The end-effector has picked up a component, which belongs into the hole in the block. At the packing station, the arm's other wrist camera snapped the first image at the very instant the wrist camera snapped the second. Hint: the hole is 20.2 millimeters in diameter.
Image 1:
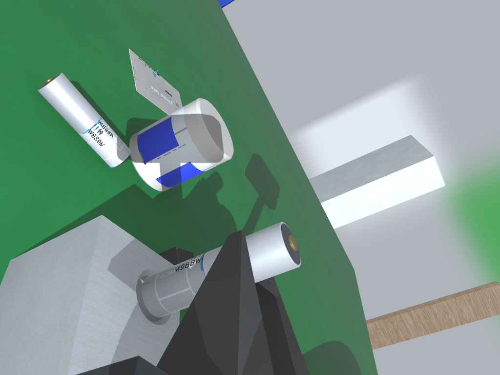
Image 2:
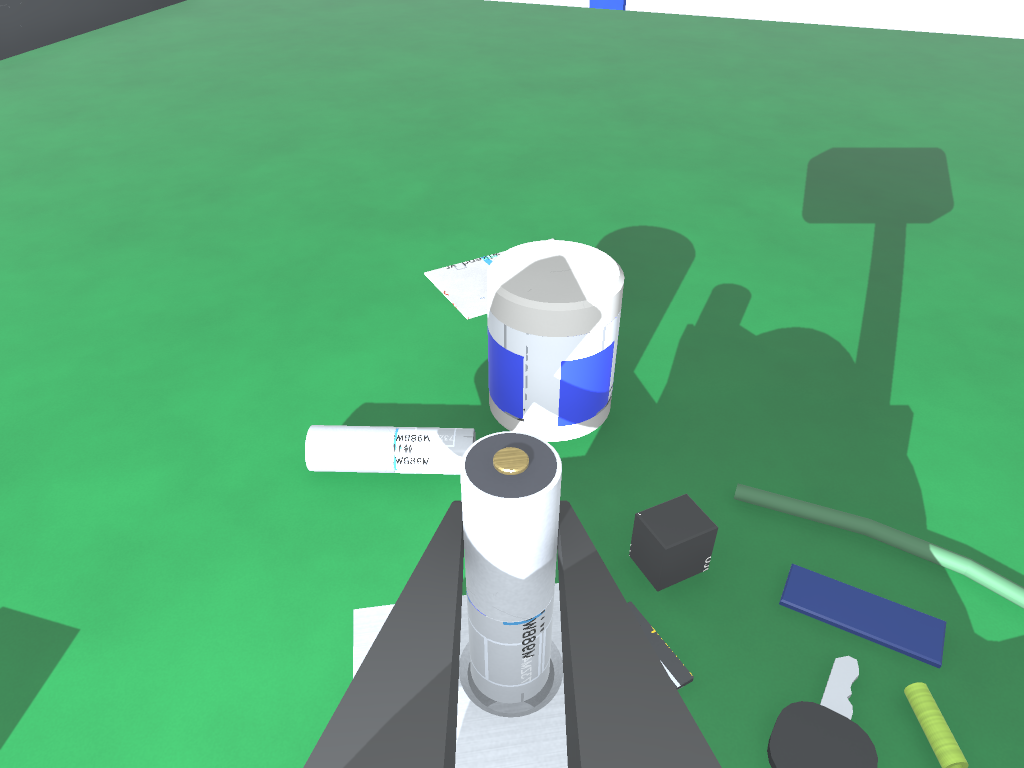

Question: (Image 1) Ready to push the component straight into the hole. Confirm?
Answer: Yes. It's lined up and straight, so push it straight in.
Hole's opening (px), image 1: (155, 296)
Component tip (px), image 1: (155, 296)
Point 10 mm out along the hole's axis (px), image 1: (174, 289)
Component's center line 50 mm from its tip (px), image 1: (256, 257)
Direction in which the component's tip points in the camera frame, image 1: [-0.87, 0.39, 0.29]
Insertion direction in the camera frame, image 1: [-0.87, 0.40, 0.29]
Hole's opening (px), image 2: (511, 667)
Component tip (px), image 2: (510, 666)
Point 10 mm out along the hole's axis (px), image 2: (511, 642)
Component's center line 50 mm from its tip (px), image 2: (510, 520)
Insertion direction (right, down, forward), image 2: [0.00, 0.79, 0.61]
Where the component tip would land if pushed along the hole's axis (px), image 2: (510, 667)
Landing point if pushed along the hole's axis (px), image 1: (155, 296)
